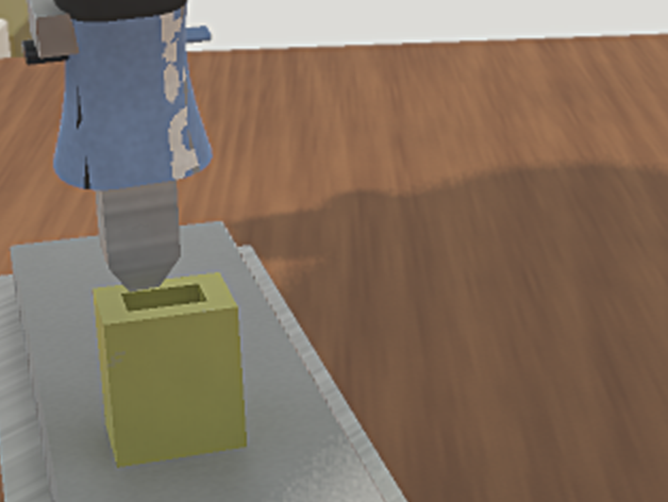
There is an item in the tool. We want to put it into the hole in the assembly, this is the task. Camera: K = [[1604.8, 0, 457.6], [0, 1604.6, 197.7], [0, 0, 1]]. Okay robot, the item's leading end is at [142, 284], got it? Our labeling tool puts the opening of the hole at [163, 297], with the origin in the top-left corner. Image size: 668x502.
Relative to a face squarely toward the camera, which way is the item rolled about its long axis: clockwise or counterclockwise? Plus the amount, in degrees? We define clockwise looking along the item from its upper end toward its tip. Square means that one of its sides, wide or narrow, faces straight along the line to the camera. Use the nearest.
9.3° counterclockwise
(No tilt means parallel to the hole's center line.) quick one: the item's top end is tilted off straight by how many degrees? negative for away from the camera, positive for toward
+14.3°
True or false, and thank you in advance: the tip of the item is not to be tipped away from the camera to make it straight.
True
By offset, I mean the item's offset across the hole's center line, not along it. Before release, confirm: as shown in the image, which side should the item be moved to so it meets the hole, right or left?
Right
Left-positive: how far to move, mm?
-2 mm
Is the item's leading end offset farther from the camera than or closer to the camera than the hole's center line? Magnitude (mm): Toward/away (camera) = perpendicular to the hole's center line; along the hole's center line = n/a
4 mm closer
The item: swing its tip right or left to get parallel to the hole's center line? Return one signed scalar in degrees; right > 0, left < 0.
+0.7
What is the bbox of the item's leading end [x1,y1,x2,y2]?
[125, 276, 159, 292]
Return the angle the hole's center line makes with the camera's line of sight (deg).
69.2
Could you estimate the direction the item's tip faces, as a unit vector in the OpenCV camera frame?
[-0.04, 0.85, 0.53]
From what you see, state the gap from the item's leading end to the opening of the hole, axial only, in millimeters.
3
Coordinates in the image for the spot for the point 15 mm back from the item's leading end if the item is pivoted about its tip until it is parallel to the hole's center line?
[128, 123]
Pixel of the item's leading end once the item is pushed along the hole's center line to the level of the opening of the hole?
[145, 315]
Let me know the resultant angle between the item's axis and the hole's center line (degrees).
14.3
